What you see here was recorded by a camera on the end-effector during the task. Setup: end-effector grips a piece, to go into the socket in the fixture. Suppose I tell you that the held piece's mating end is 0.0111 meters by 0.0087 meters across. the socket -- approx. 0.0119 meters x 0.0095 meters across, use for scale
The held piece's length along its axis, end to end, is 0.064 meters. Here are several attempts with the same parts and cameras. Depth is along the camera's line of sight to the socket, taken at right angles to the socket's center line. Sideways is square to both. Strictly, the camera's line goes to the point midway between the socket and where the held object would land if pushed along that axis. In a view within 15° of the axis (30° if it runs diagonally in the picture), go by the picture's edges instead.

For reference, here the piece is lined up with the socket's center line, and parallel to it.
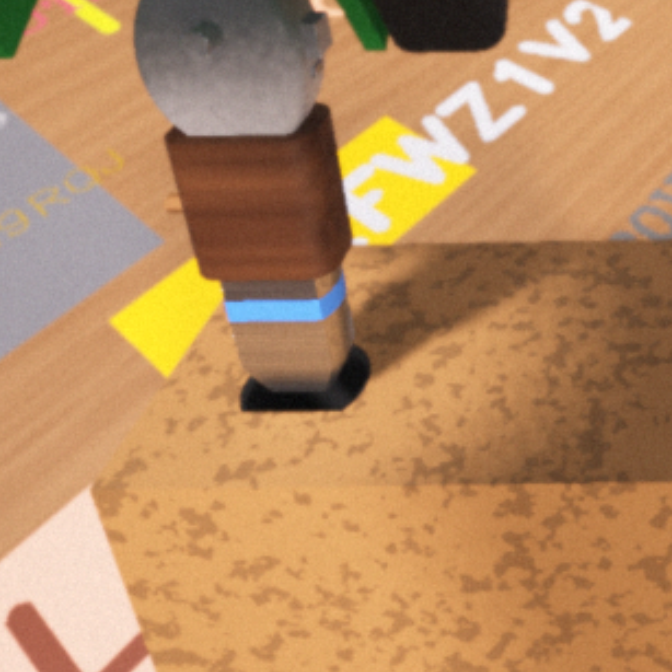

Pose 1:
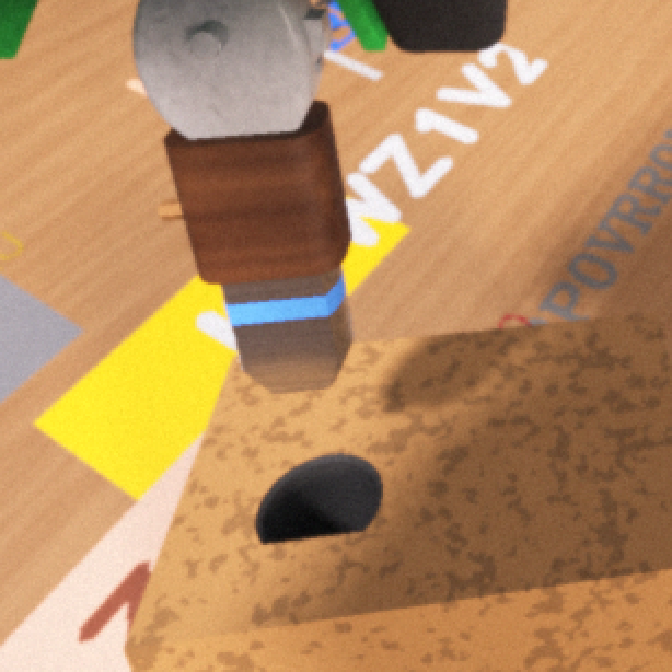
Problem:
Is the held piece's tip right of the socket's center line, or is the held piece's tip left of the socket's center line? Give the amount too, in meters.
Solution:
Right, 0.0010 m
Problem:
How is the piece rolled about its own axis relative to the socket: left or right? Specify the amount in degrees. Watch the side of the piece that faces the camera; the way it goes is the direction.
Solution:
Left, 1°
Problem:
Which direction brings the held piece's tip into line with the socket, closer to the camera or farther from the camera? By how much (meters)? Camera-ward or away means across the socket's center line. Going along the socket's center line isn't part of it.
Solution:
Closer, 0.0032 m
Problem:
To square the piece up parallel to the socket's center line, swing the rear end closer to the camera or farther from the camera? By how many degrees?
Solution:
Closer, 2°
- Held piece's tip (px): x=305, y=378
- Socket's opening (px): x=320, y=503
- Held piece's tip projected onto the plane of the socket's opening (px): x=325, y=477

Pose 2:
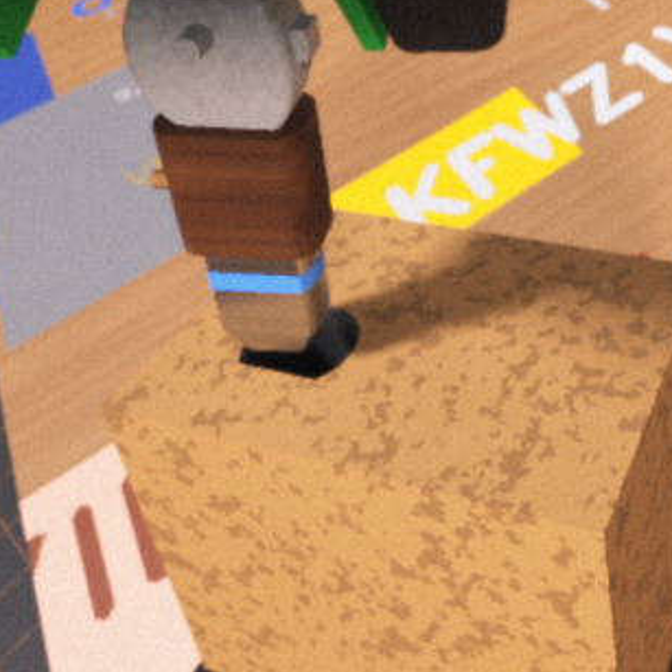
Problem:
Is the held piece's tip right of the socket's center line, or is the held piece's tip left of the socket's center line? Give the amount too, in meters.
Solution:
Left, 0.0014 m
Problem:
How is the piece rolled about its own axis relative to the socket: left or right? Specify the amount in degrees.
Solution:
Right, 17°
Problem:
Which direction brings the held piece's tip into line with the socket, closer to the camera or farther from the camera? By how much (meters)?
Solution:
Farther, 0.0008 m
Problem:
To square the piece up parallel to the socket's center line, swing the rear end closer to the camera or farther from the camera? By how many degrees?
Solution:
Farther, 8°
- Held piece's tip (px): x=283, y=336
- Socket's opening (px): x=300, y=345
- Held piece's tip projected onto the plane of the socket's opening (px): x=287, y=354

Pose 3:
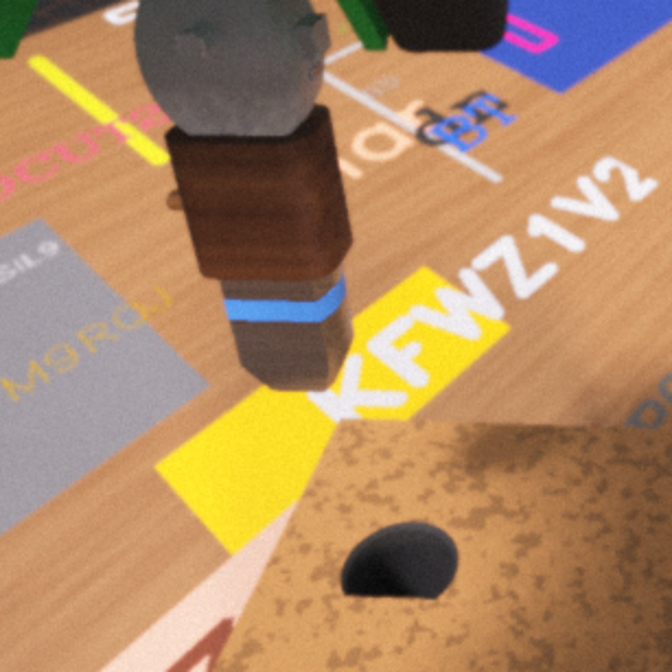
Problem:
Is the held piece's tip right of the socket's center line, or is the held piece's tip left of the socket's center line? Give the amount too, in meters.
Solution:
Left, 0.0086 m
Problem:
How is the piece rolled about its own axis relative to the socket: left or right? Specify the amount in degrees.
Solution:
Left, 3°
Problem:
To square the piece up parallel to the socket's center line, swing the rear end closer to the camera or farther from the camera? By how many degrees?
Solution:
Farther, 6°
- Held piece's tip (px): x=305, y=378
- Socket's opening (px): x=400, y=566
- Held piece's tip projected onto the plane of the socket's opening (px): x=320, y=575

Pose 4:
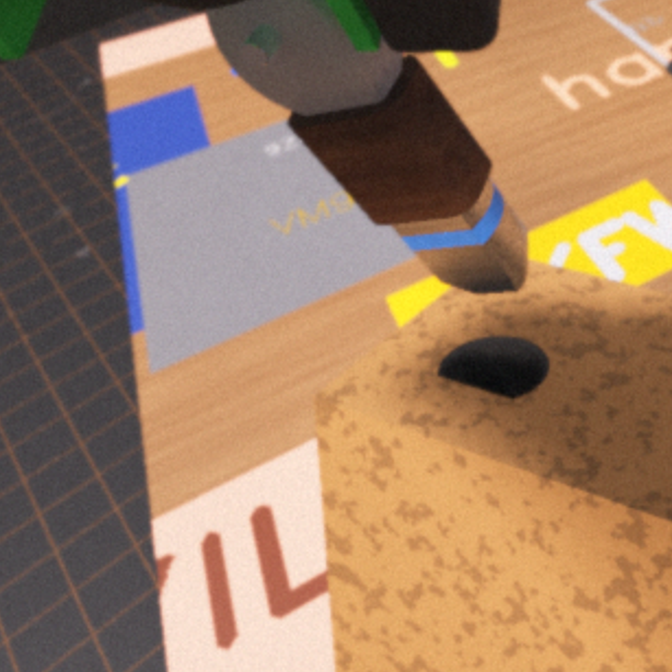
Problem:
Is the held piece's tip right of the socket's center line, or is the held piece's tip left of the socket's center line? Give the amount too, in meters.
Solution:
Right, 0.0010 m
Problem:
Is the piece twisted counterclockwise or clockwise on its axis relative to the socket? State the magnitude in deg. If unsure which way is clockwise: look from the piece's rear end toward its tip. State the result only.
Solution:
Counterclockwise, 7°
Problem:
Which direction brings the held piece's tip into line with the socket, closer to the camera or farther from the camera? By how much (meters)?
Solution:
Farther, 0.0012 m
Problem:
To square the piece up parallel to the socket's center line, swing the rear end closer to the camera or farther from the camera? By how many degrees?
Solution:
Farther, 18°
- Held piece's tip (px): x=501, y=278
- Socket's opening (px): x=494, y=367
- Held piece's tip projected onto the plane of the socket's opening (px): x=503, y=373

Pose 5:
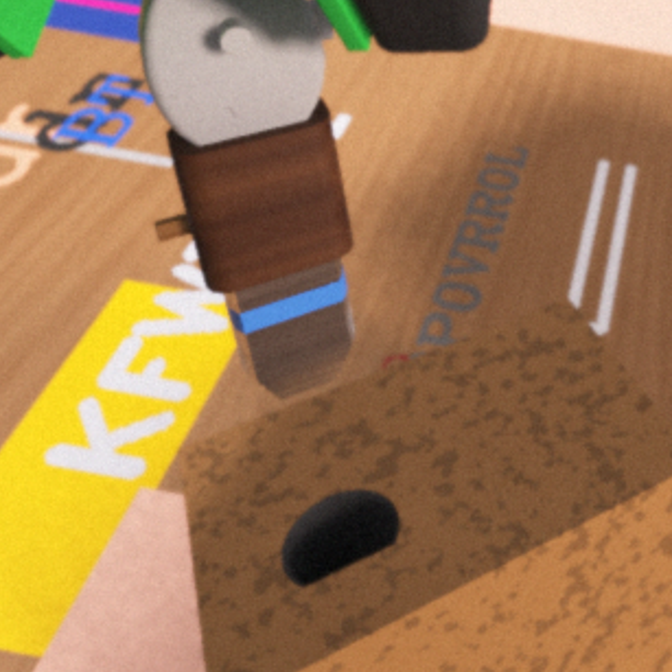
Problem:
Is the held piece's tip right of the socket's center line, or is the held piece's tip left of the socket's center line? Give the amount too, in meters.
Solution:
0.0000 m
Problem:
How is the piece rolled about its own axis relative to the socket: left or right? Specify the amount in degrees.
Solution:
0°
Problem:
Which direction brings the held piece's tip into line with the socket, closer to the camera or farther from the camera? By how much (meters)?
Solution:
Farther, 0.0003 m
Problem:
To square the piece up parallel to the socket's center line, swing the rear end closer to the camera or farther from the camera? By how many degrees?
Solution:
0°
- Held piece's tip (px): x=306, y=377
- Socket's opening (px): x=341, y=537
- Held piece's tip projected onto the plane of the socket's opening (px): x=342, y=539

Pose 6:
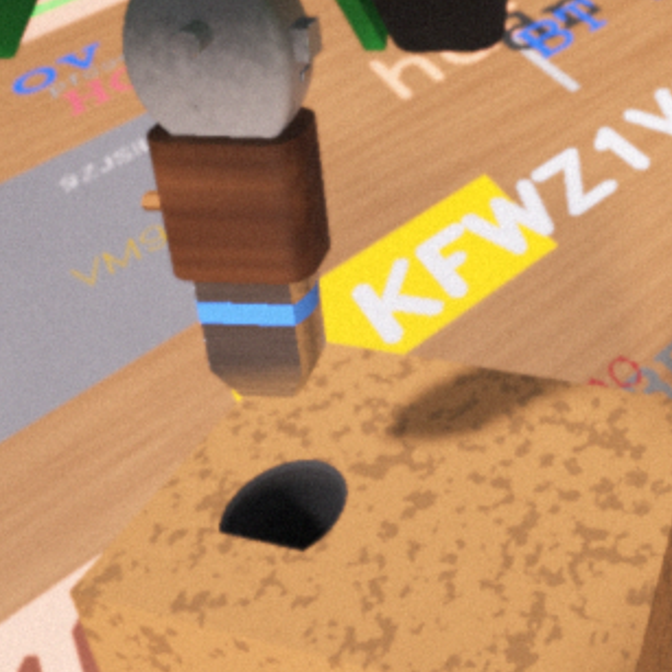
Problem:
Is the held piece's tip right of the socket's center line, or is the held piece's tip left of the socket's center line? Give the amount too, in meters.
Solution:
Right, 0.0018 m
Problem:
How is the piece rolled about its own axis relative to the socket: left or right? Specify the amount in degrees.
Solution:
Right, 13°
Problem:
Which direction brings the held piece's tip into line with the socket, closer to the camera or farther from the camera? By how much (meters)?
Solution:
Closer, 0.0016 m
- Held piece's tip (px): x=273, y=383
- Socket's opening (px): x=284, y=508
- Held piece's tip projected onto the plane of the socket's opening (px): x=299, y=490

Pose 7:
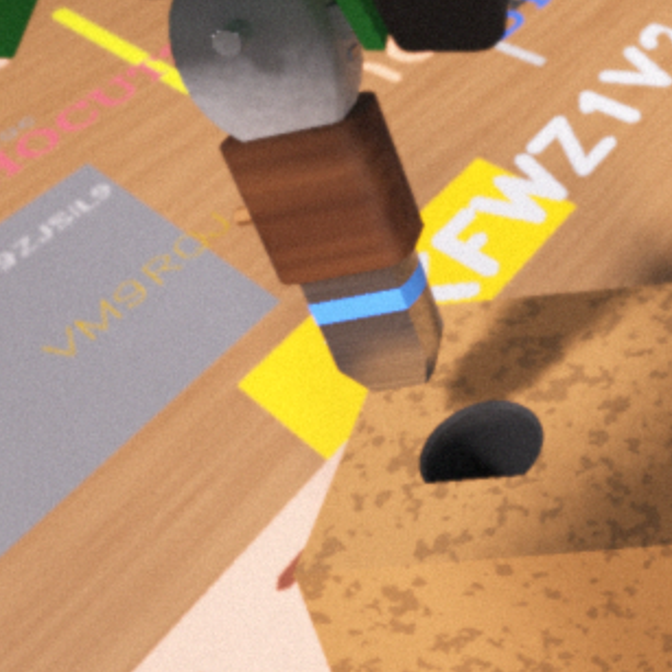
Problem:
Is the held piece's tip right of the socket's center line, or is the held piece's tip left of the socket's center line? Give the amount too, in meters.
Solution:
Left, 0.0056 m
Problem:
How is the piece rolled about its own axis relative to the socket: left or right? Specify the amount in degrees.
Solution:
0°
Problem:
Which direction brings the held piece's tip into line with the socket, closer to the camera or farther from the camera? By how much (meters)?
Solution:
Closer, 0.0043 m
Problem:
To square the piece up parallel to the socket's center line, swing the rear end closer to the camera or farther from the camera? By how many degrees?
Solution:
Closer, 3°
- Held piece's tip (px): x=404, y=375
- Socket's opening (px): x=481, y=446
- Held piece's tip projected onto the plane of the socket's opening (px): x=422, y=439
